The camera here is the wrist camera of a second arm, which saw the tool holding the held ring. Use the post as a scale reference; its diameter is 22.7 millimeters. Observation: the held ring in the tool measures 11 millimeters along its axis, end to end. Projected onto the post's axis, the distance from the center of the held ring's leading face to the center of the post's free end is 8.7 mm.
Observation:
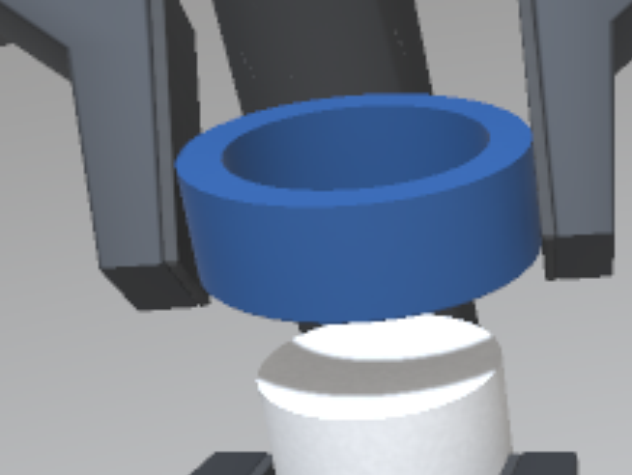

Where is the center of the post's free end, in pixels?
(381, 363)

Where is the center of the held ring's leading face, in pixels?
(374, 255)

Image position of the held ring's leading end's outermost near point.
(385, 322)

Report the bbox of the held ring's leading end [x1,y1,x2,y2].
[200, 196, 542, 324]

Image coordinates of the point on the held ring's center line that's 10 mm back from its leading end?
(359, 154)

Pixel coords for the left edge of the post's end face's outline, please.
(257, 378)

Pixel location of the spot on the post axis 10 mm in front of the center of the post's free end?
(366, 265)

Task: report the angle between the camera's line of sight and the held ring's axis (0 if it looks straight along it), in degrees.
68

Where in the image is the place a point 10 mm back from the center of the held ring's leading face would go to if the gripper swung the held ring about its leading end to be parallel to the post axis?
(359, 154)

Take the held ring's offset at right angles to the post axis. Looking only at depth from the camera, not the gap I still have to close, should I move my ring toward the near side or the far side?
Toward the near side.
